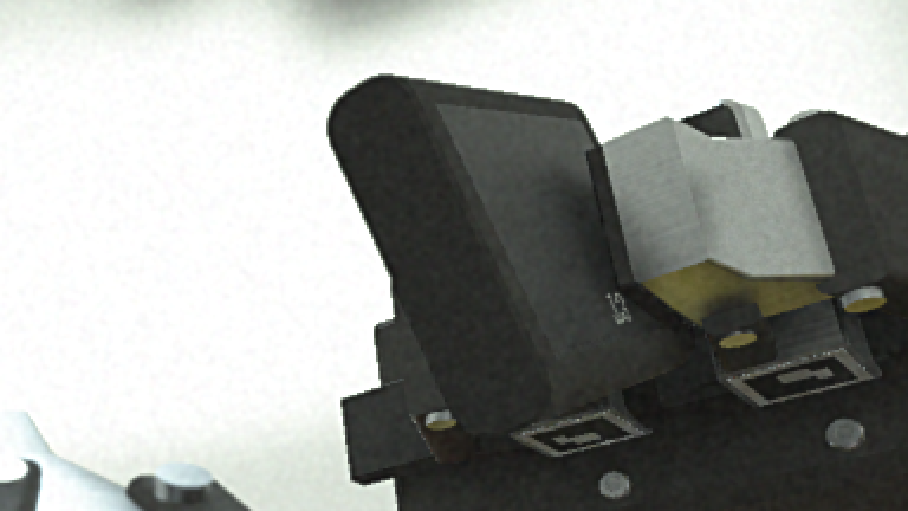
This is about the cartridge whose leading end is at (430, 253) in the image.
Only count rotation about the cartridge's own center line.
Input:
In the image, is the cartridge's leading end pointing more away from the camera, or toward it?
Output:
toward
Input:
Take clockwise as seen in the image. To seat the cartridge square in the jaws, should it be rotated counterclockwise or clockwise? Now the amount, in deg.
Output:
clockwise, 5.0°
